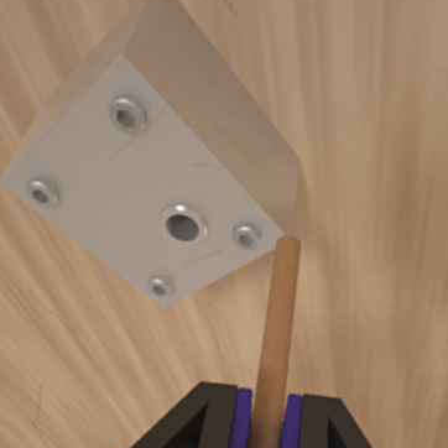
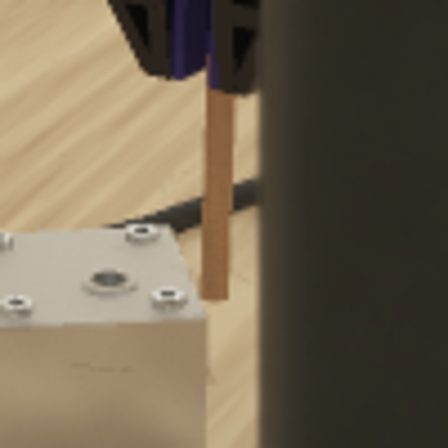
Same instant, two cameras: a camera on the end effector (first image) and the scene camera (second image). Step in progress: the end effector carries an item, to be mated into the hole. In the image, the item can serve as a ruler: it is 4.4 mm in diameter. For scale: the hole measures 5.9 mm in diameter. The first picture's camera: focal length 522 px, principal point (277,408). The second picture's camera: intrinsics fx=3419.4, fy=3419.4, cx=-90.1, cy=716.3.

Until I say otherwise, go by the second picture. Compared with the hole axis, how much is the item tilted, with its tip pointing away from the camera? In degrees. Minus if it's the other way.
0.0
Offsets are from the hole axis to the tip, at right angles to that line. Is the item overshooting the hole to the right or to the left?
right
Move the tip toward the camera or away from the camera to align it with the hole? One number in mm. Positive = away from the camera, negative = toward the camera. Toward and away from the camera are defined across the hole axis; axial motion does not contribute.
10
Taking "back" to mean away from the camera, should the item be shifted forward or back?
back
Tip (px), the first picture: (288,245)
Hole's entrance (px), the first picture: (182,228)
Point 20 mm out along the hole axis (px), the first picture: (158,315)
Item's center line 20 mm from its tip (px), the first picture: (277,335)
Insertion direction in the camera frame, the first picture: [0.10, -0.86, 0.51]
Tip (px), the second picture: (214,296)
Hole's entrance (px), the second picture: (109,278)
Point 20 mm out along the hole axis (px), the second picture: (111,156)
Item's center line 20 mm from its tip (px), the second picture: (218,171)
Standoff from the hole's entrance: 2 mm
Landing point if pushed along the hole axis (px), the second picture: (214,305)
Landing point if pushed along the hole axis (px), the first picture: (289,239)
